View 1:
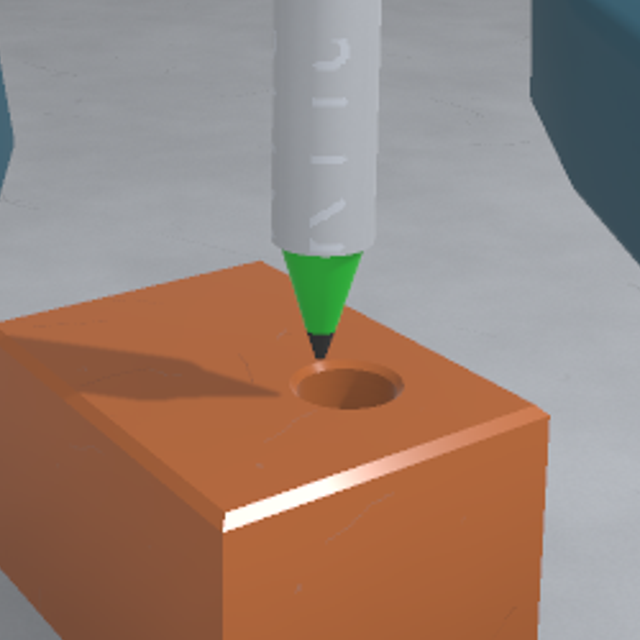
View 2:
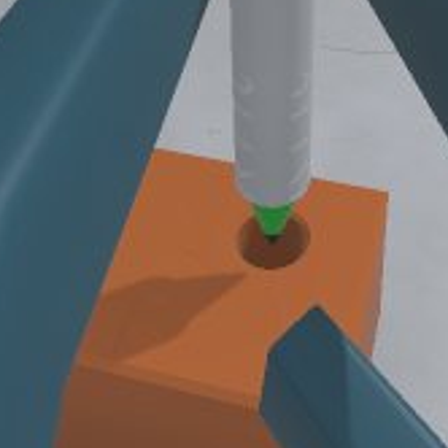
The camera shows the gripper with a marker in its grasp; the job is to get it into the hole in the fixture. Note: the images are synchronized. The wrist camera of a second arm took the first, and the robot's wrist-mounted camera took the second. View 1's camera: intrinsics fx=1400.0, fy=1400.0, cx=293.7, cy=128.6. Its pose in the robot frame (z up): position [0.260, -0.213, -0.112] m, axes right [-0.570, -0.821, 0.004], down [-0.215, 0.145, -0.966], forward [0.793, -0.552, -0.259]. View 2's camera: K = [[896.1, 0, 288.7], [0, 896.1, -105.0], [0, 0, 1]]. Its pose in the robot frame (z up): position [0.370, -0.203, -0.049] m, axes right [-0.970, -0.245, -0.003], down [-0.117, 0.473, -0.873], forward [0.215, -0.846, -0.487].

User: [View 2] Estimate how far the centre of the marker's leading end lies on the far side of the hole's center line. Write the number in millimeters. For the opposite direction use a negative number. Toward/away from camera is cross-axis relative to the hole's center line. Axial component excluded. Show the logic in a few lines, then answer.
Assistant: View 2: lower end at x=272, y=242, hole at x=270, y=236
View 1: lower end at x=320, y=357, hole at x=346, y=383
Let g be the gap along the axis, d the offset away from view 2's camera, and s the offset to the right in view 2
s ≈ 0.4 mm
In view 2 it looks -1.0 mm out along the axis: 0.64 g + 0.77 d = -1.0
In view 1 it looks 3.4 mm out along the axis: 0.9 g + 0.34 d - 0.26 s = 3.4
Solving: g = 6.4 mm, d = -6.6 mm
Answer: -6.6
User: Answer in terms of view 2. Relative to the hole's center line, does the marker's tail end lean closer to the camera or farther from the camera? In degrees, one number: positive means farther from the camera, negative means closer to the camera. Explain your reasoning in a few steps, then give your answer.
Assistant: If it were straight, the marker would be seen about 40° from end-on
It's seen about 40° from end-on
Its tail end leans 40 - 40 = 0°
Answer: 0
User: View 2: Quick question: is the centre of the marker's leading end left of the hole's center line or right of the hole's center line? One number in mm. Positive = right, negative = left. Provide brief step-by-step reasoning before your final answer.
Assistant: Lower end at x=272, y=242, hole at x=270, y=236
Gap along the axis ≈ 6.4 mm
Pushed straight in, it lands at x=273, y=264
Its miss has a component of 1.9 px right
Scale that way ≈ 4.99 px/mm
Offset = 1.9 / 4.99 = 0.4 mm
Answer: 0.4
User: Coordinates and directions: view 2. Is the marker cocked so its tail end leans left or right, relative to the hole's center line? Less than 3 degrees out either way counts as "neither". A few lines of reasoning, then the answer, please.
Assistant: Lower end at x=272, y=242
50 mm back along its center line: x=272, y=36
If it were straight, that would be at x=269, y=36
The difference has a component of 3.4 px right
At about 6.0 px/mm, that's 3.4 / 6.0 = 0.6 mm
Its tail end leans asin(0.6 / 50) = 1° that way, so its lower end points left
Answer: neither
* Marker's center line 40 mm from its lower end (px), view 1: x=325, y=72
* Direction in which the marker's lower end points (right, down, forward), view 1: [-0.01, 0.96, 0.27]
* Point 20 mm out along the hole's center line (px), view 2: x=269, y=165
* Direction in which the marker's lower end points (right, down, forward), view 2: [-0.01, 0.87, 0.49]
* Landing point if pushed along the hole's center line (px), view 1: x=319, y=400
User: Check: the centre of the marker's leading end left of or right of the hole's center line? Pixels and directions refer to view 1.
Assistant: Left
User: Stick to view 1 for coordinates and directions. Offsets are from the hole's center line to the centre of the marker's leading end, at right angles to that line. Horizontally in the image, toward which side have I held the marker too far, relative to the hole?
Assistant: The left.
